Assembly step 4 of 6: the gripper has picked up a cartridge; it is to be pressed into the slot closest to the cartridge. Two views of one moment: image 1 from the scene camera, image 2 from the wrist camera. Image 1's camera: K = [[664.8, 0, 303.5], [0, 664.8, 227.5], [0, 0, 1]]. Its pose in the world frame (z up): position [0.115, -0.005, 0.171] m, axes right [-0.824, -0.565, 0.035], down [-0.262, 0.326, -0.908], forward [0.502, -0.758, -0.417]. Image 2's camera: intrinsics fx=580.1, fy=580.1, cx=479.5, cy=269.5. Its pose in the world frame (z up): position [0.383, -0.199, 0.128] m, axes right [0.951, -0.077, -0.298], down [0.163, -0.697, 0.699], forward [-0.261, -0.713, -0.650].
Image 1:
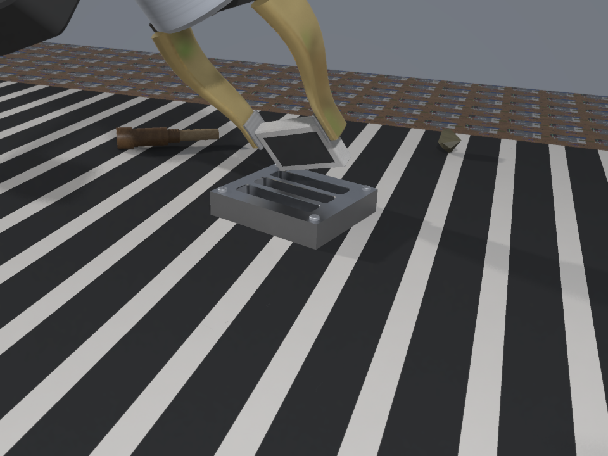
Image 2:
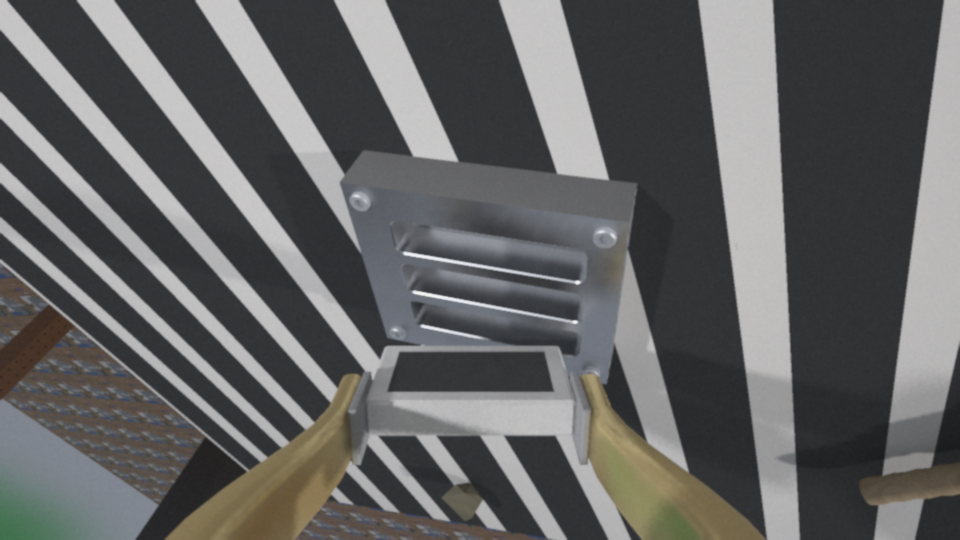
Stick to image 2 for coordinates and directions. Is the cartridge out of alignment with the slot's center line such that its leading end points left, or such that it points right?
left
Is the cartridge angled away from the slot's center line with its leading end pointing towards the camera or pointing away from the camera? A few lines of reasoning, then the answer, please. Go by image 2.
If it were straight, the cartridge would be seen about 58° from end-on
It's seen about 26° from end-on
Its back end leans 58 - 26 = 32° towards the camera, so its leading end points away from the camera
Answer: away
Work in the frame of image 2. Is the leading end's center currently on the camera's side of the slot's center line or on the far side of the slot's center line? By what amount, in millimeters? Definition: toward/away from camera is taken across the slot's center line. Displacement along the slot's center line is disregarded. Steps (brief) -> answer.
Image 2: leading end at (472, 359), slot at (492, 328)
Image 1: leading end at (315, 164), slot at (309, 181)
Let g be the gap along the axis, d the offset away from image 2's camera, and s the offset to the right in image 2
s ≈ -2.6 mm
In image 2 it looks 11.5 mm out along the axis: 0.81 g + 0.58 d = 11.5
In image 1 it looks 3.6 mm across the axis (right is positive): 0.76 d - 0.65 s = 3.6
Solving: g = 12.4 mm, d = 2.5 mm
Answer: far side, 2.5 mm
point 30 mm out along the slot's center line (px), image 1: (310, 137)
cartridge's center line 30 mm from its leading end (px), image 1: (292, 129)
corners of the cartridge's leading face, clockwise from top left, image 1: (288, 162), (350, 157), (345, 166), (282, 171)
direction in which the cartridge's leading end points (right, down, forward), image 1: [0.48, 0.68, 0.55]
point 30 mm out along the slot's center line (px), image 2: (463, 406)
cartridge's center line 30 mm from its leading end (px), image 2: (470, 409)
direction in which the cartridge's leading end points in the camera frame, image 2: [0.00, -0.30, 0.95]
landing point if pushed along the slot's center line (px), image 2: (483, 330)
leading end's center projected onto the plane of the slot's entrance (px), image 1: (314, 182)
